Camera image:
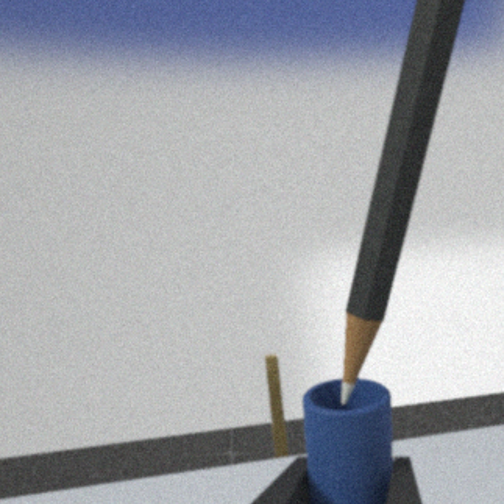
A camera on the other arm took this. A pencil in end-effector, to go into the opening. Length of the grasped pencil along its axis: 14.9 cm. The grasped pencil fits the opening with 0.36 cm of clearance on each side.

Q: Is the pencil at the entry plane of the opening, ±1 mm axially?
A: yes
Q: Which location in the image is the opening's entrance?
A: (347, 394)
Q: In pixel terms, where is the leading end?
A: (343, 403)
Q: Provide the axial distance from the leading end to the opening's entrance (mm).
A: 0.2 mm
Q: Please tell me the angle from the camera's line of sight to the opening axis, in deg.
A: 66°
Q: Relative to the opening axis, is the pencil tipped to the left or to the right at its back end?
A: right
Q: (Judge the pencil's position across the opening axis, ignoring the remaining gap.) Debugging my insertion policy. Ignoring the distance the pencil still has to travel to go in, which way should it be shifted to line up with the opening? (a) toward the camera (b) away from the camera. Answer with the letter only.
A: b
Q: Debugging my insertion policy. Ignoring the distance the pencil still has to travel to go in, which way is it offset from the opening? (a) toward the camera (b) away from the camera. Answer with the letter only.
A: a
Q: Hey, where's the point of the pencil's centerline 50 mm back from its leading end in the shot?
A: (399, 173)
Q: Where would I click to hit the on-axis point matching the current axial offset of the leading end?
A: (347, 393)
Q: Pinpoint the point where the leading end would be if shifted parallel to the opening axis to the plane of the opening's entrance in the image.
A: (343, 404)
